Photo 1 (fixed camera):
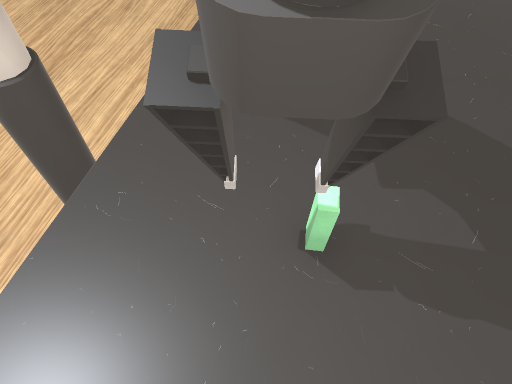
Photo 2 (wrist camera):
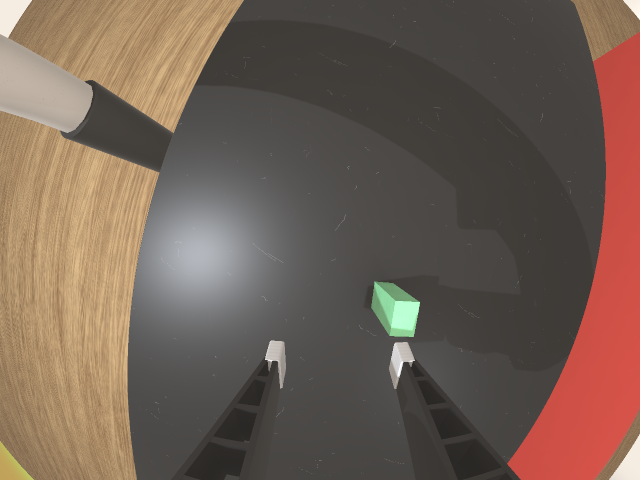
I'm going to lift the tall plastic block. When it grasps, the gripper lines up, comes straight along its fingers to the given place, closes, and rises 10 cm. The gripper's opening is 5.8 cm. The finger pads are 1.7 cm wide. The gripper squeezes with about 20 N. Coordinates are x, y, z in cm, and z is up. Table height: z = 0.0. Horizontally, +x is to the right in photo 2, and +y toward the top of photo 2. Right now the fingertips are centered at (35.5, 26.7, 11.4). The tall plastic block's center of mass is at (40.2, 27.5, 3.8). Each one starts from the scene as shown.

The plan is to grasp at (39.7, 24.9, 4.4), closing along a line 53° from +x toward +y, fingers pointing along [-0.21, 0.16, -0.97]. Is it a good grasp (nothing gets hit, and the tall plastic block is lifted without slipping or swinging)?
No

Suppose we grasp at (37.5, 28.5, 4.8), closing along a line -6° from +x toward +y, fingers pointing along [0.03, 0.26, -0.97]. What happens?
A finger hits the tall plastic block on the way in.

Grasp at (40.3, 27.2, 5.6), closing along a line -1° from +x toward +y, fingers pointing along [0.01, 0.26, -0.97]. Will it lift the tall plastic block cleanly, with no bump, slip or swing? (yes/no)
yes

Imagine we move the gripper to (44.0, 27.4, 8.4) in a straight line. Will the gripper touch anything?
No.

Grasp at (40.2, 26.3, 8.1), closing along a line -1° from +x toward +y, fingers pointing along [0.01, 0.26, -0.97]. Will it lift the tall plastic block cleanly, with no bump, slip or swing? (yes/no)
no

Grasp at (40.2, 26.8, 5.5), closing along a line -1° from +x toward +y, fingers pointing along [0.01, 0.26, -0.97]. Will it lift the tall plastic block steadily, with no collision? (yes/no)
yes

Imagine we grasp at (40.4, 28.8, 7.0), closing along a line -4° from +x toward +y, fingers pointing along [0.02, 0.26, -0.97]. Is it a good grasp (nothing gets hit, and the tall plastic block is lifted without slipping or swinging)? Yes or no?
Yes

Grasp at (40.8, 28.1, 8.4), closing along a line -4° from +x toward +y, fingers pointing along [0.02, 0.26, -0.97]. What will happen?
The fingers miss it, and close on air.

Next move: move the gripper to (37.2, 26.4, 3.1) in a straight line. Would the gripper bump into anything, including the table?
Yes.

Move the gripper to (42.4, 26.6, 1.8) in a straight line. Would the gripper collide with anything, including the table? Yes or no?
Yes
